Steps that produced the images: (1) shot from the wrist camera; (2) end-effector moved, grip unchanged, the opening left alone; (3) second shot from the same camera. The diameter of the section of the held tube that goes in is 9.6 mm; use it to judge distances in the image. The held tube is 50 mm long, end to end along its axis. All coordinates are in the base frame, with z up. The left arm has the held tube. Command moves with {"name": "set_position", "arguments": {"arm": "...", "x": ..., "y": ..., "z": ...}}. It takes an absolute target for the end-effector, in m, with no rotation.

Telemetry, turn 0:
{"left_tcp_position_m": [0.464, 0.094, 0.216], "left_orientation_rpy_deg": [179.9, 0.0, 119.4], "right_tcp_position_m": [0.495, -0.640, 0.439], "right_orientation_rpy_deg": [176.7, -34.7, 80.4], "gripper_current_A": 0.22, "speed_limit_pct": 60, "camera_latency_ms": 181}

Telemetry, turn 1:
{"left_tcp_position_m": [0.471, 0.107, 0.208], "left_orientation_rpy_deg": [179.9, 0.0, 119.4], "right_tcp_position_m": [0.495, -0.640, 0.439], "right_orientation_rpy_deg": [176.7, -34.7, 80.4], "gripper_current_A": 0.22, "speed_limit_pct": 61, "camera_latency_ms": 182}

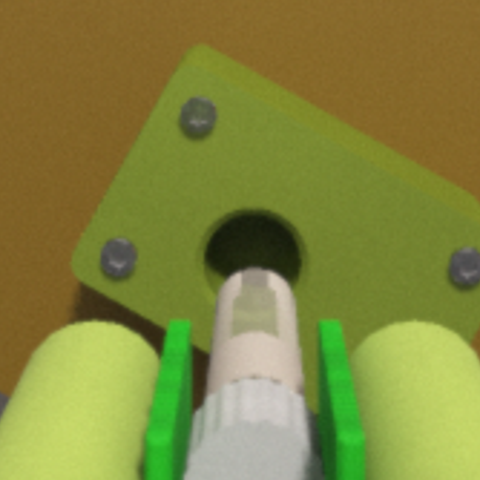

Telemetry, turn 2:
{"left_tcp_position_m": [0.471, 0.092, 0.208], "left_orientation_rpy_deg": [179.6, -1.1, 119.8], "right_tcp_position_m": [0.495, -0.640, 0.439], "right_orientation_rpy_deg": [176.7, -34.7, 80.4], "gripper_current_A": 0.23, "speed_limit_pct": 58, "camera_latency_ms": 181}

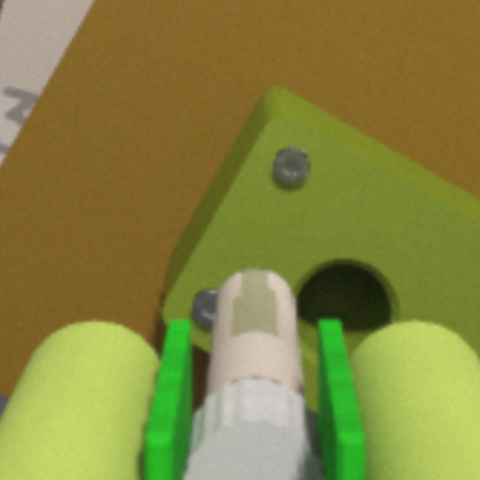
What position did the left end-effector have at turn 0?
[0.464, 0.094, 0.216]
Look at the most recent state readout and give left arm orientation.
[179.6, -1.1, 119.8]
